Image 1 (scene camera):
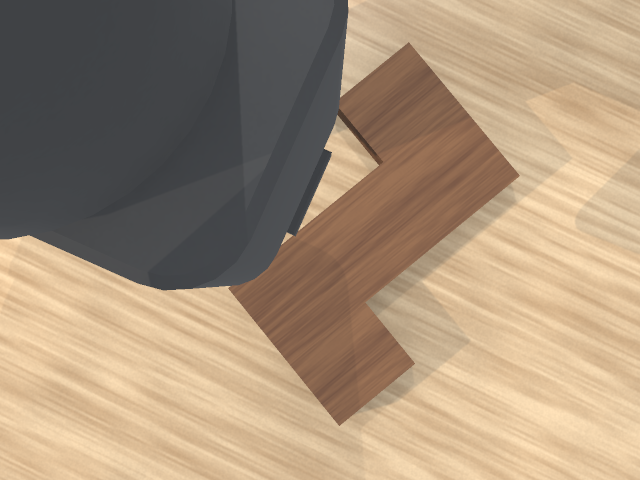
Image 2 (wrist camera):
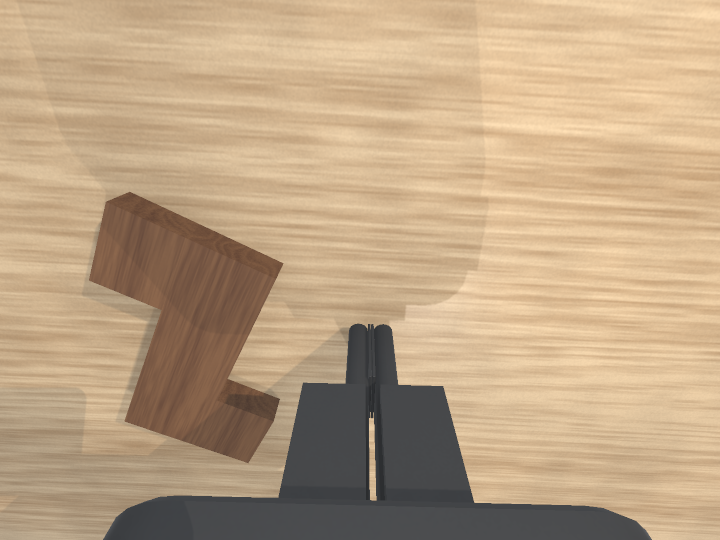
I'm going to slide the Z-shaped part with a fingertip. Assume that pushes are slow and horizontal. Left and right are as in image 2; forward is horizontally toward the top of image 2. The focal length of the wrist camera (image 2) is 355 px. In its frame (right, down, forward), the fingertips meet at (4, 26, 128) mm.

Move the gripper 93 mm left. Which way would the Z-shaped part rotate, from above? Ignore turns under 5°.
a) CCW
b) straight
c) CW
a

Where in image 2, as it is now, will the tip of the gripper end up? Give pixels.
(112, 340)
